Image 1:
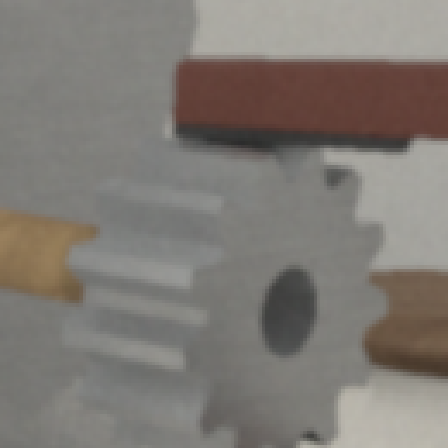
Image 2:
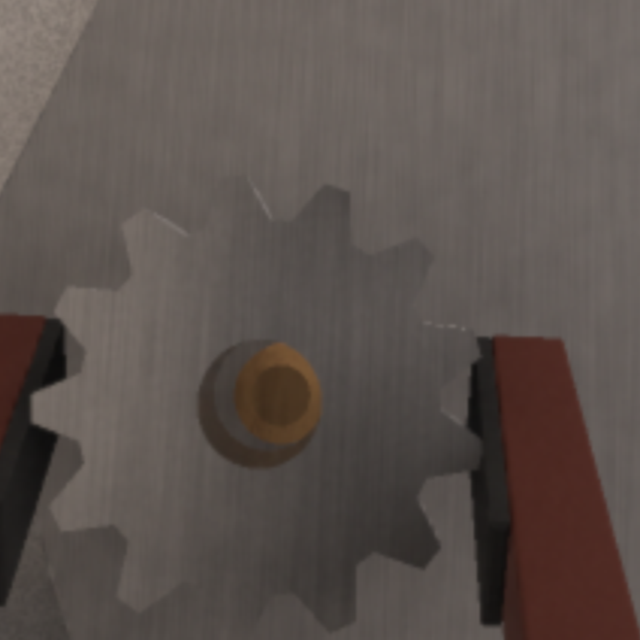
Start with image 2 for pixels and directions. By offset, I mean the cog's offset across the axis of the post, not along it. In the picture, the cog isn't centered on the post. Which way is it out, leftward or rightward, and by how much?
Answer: Leftward, 1 mm
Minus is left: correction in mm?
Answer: 1 mm
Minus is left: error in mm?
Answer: -1 mm
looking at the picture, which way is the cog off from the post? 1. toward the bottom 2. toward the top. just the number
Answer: 2
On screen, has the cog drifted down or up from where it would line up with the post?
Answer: Up
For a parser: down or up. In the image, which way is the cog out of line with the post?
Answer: up
